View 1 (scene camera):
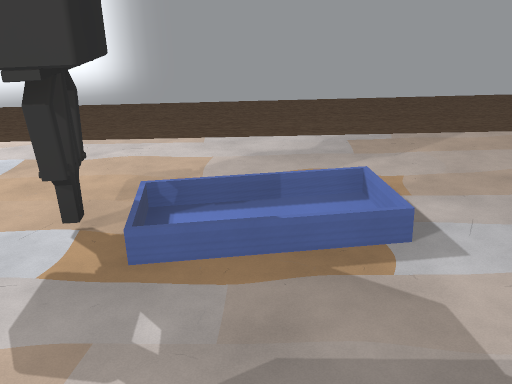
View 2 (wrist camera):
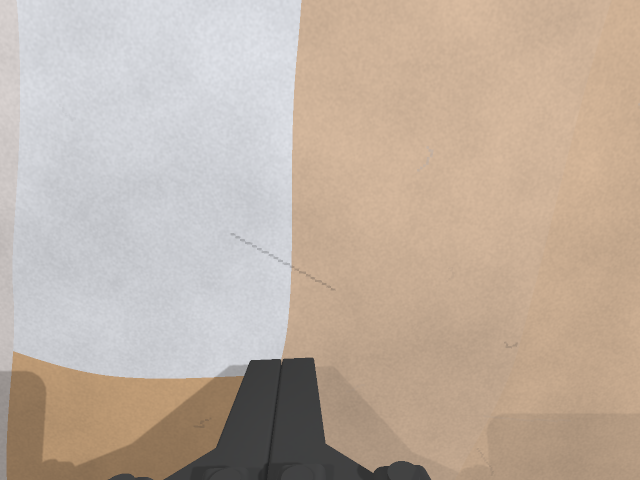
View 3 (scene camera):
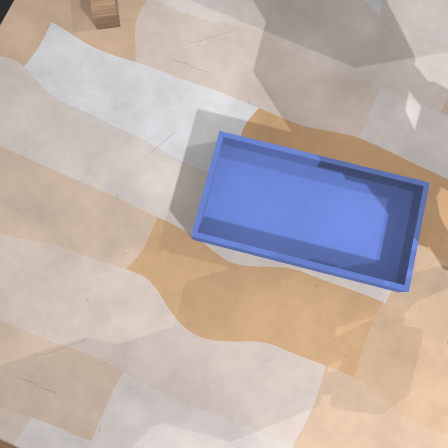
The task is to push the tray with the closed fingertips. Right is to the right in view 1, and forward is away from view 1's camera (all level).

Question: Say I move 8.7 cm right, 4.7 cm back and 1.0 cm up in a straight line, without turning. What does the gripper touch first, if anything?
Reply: The tray
